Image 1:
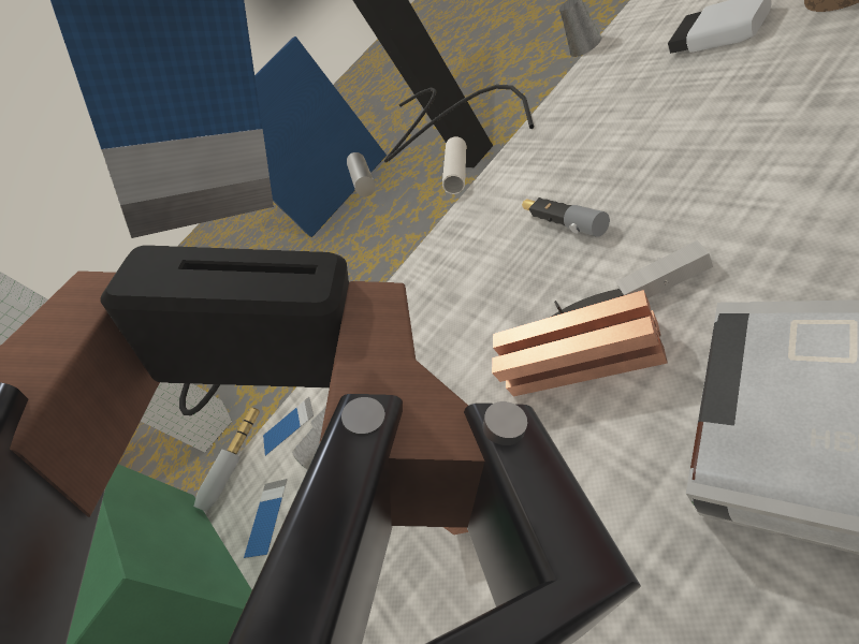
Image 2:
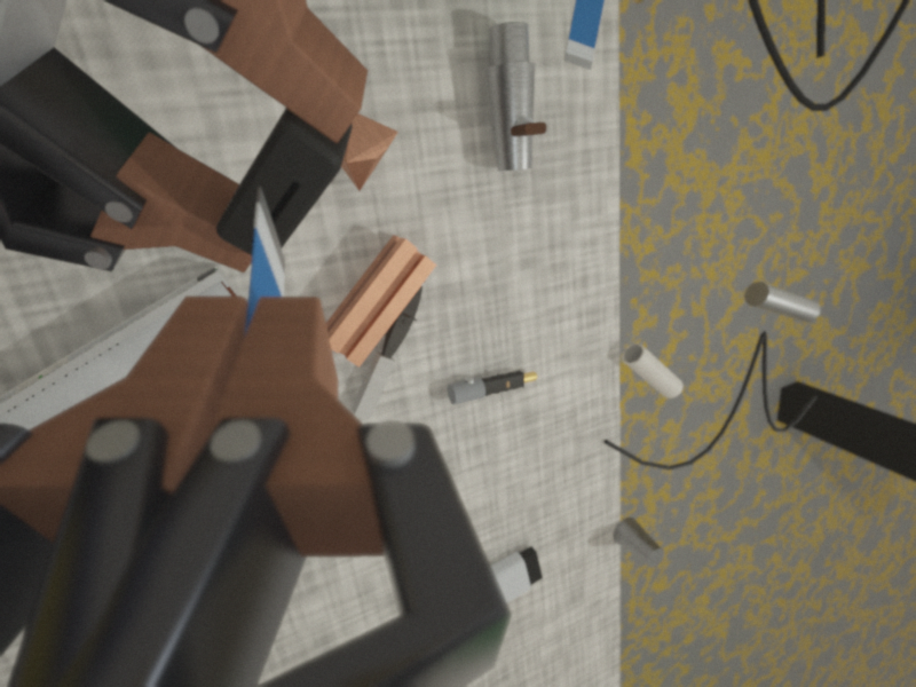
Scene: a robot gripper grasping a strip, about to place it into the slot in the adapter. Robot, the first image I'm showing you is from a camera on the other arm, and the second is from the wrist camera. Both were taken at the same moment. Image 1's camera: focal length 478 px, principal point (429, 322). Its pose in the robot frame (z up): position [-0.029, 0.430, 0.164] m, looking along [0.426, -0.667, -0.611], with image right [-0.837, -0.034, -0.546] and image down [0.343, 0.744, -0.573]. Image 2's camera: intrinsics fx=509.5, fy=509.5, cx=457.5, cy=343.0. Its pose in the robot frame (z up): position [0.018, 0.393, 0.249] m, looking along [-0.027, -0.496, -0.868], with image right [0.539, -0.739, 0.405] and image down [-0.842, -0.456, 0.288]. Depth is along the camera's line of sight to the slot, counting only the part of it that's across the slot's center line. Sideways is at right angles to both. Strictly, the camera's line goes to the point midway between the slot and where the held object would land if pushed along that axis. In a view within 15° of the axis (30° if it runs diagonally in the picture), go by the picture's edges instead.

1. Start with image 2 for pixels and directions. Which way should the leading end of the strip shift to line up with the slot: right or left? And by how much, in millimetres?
0.5 mm left

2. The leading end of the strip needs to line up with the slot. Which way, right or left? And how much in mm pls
0.5 mm left

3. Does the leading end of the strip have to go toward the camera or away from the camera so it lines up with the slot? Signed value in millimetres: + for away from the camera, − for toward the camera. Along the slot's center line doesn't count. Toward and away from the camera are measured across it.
3.3

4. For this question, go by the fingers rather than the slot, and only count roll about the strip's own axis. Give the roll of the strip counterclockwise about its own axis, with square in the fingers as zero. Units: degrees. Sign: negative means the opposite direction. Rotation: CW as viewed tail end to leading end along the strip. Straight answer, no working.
-0.6

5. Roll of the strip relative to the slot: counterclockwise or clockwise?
Counterclockwise

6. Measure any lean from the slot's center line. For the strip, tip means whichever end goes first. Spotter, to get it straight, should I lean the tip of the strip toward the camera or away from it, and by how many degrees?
Away from the camera, 2.9°

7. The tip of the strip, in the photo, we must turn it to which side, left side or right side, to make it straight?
right

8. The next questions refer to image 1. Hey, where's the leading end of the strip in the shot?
(207, 220)

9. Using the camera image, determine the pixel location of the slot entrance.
(249, 267)

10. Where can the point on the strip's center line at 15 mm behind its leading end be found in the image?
(177, 89)

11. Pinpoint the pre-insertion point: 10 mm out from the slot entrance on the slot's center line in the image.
(229, 204)

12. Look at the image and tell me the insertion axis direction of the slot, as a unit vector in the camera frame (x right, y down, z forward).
[-0.04, 0.67, 0.75]

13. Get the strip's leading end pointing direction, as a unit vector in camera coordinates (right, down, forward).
[-0.06, 0.80, 0.59]

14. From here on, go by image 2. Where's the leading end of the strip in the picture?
(272, 226)

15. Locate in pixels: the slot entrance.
(273, 215)

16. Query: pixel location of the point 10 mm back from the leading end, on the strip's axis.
(270, 266)

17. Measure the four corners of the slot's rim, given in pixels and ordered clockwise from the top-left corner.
(293, 181), (299, 185), (256, 246), (250, 243)

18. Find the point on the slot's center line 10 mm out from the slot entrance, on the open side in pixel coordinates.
(261, 246)

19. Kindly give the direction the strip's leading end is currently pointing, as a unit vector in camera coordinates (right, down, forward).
[-0.16, -0.81, 0.57]

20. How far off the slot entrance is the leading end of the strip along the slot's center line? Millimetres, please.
7.5 mm

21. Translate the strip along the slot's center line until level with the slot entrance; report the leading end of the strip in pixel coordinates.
(281, 204)

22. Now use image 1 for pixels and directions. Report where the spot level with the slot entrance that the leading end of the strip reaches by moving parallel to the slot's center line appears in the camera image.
(224, 266)

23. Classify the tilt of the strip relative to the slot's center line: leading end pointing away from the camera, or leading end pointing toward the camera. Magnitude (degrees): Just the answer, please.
10.2 deg toward

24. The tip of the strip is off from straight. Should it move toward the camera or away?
away
